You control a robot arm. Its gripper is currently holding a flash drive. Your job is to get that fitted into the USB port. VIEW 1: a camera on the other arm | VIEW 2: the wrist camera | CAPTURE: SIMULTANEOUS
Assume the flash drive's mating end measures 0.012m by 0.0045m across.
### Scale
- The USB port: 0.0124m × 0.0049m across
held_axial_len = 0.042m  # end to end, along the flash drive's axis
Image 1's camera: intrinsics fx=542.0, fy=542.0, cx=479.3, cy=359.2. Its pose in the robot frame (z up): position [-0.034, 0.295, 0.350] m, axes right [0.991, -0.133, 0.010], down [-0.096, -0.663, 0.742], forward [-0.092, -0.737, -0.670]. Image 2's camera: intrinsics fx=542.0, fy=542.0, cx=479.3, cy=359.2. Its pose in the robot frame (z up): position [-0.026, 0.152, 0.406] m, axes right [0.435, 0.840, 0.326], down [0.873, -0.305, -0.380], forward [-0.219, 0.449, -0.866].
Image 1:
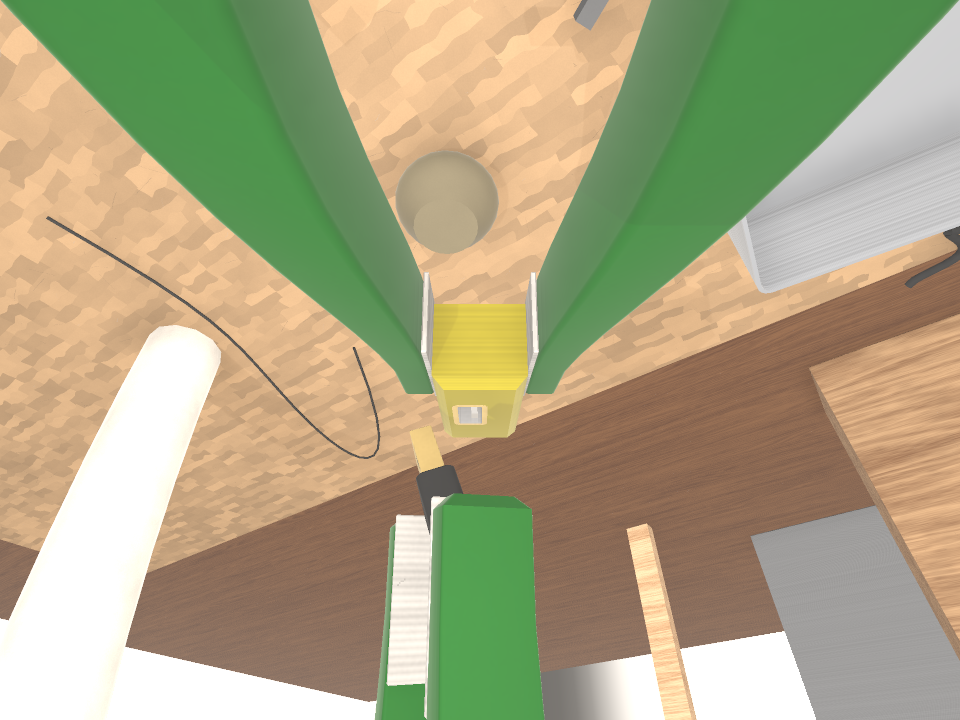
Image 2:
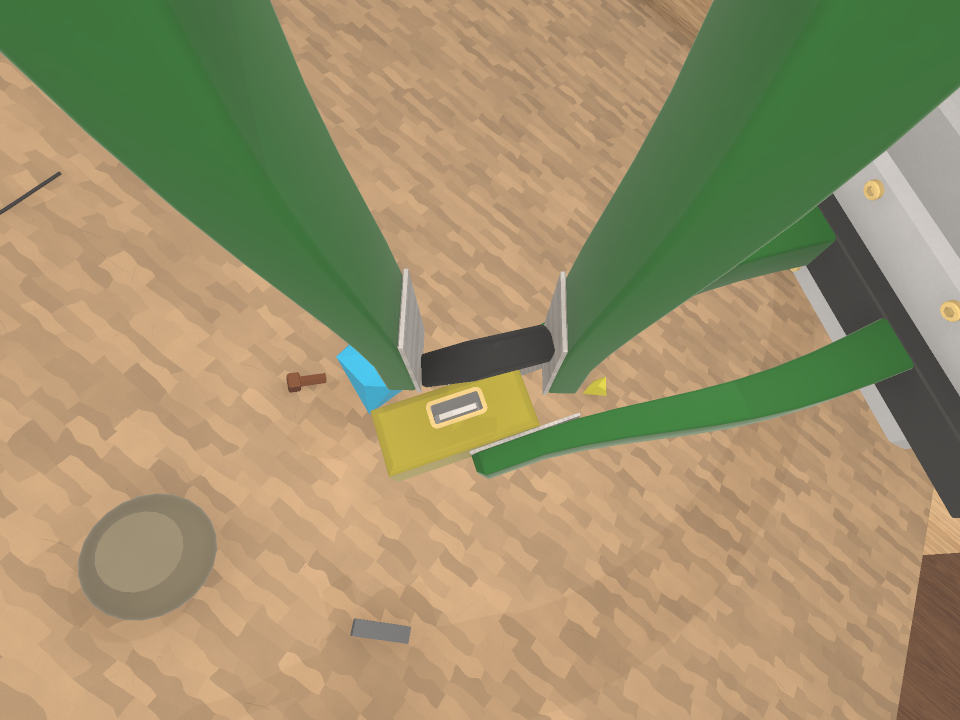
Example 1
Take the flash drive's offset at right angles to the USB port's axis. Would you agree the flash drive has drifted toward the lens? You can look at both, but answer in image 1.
No

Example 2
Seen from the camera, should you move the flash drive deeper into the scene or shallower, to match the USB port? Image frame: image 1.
Shallower

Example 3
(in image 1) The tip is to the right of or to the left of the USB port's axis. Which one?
left

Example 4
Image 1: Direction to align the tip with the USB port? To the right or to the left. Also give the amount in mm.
right, 9.6 mm

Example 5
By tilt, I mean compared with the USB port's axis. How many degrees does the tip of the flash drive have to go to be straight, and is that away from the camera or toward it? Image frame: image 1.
23°, toward the camera

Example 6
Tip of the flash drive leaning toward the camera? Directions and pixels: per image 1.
No

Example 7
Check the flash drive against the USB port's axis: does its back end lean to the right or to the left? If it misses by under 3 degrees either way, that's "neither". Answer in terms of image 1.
right

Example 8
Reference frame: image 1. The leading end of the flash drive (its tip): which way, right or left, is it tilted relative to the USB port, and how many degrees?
Left, 17°

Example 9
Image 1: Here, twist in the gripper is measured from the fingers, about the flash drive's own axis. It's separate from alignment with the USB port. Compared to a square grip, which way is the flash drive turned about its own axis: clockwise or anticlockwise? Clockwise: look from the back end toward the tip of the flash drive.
anticlockwise

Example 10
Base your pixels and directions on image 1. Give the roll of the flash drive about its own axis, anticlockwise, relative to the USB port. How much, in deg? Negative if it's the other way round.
-1
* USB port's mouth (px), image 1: [470, 415]
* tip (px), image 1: [423, 444]
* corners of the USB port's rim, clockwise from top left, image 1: [457, 406], [482, 406], [481, 423], [459, 423]
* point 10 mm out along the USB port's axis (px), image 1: [469, 463]
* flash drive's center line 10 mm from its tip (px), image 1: [435, 484]
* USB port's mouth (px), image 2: [456, 407]
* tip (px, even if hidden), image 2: [436, 367]
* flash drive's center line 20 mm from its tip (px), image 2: [471, 359]
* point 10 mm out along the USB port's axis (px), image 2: [454, 398]
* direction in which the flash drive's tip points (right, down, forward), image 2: [-0.44, 0.09, 0.90]
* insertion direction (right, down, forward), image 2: [0.00, 0.30, 0.95]
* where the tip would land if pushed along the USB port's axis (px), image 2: [438, 373]
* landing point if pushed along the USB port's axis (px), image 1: [424, 417]
